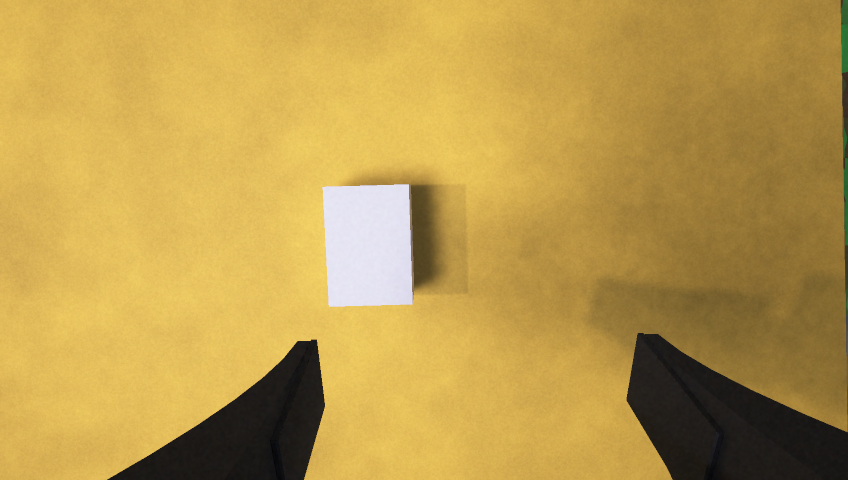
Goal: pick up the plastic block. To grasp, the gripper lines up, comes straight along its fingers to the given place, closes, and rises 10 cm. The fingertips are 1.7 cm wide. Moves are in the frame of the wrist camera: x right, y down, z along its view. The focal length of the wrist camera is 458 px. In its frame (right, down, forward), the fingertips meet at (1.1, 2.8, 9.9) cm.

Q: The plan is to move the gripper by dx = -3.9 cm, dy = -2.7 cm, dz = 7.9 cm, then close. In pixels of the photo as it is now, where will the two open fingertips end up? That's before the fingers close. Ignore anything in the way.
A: (267, 243) and (438, 240)

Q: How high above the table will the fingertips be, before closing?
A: 1.2 cm

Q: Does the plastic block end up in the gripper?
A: Yes.
